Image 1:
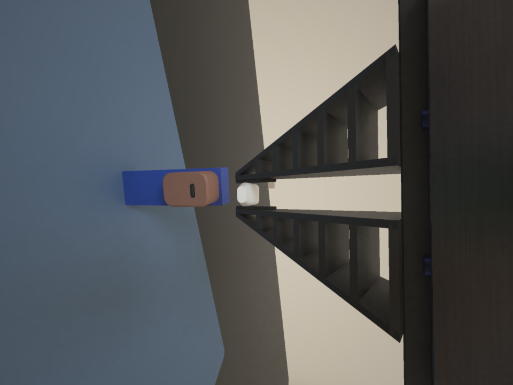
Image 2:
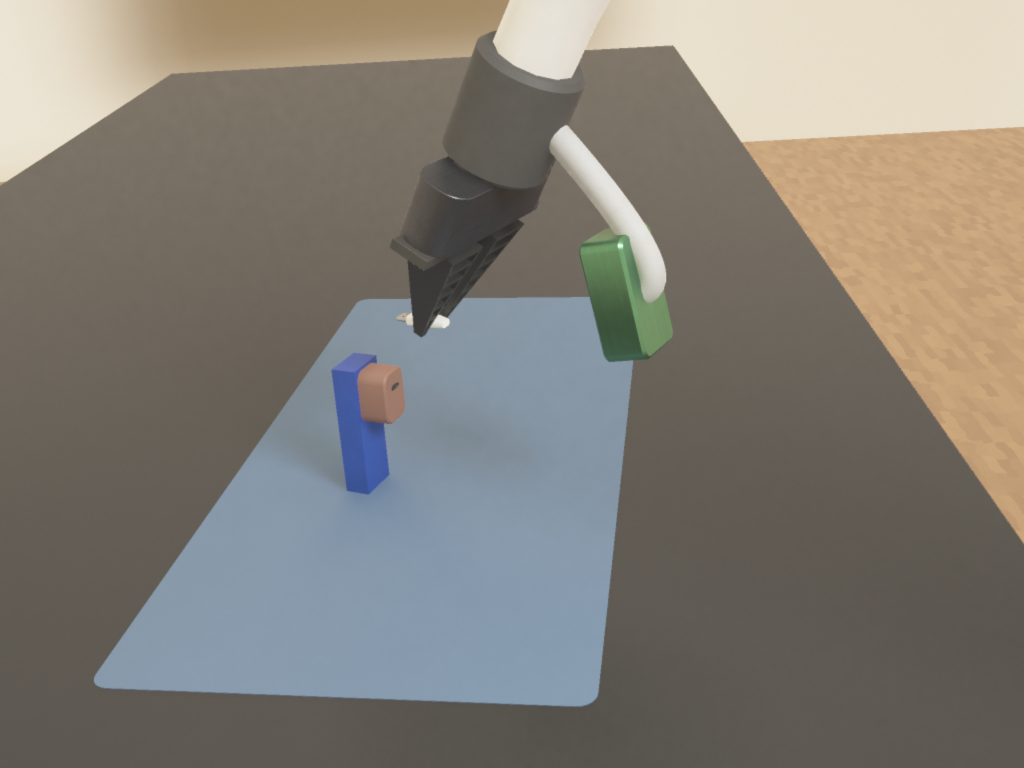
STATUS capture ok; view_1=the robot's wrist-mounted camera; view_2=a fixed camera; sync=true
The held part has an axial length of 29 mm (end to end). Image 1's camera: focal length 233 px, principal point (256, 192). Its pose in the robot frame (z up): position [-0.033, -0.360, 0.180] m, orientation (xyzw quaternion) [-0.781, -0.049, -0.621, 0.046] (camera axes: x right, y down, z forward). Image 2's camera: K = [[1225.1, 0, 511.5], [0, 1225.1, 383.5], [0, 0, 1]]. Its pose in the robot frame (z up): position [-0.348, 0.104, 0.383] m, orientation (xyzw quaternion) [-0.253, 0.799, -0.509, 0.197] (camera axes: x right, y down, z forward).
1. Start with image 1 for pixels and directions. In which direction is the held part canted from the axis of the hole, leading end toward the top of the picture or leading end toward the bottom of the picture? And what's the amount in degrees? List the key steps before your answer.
Leading end at (256, 194)
20 mm back along its center line: (247, 194)
If it were straight, that would be at (247, 199)
The difference has a component of 5.2 px toward the top of the picture
At about 2.22 px/mm, that's 5.2 / 2.22 = 2.3 mm
Its tail end leans asin(2.3 / 20) = 7° that way, so its leading end points toward the bottom of the picture
Answer: down, 7°
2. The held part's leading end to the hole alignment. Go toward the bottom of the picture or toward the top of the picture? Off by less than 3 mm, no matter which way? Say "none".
up
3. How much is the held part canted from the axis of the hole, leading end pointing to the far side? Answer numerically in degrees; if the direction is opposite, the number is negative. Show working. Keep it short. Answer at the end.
If it were straight, the held part would be seen about 15° from end-on
It's seen about 12° from end-on
Its tail end leans 15 - 12 = 3° to the near side, so its leading end points to the far side
Answer: 3
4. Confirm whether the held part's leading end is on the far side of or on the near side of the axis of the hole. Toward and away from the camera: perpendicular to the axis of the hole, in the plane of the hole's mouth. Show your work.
Image 1: leading end at (256, 194), hole at (192, 190)
Image 2: leading end at (400, 316), hole at (395, 386)
Let g be the gap along the axis, d the offset away from image 1's camera, and s the offset downward in image 1
s ≈ 13.3 mm
In image 1 it looks -31.9 mm out along the axis: 0.48 g + 0.87 d - 0.08 s = -31.9
In image 2 it looks -1.8 mm out along the axis: 0.89 g + 0.32 d + 0.34 s = -1.8
Solving: g = 7.0 mm, d = -39.3 mm
Answer: near side
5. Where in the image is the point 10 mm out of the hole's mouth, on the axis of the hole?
(183, 192)
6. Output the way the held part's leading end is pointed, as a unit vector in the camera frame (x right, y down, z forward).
[0.22, 0.01, 0.98]
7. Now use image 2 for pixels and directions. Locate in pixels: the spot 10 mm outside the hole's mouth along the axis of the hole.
(411, 388)
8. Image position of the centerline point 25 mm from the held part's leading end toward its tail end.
(439, 322)
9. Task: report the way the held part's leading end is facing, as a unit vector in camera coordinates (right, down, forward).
[-0.86, -0.15, 0.48]
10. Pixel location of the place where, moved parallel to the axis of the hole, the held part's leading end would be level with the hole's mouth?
(389, 315)
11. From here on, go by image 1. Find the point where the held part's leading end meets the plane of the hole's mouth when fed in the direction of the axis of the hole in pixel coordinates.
(259, 192)
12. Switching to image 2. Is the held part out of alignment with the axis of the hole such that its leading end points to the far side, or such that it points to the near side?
far side
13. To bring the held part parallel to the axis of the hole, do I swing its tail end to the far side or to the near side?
far side
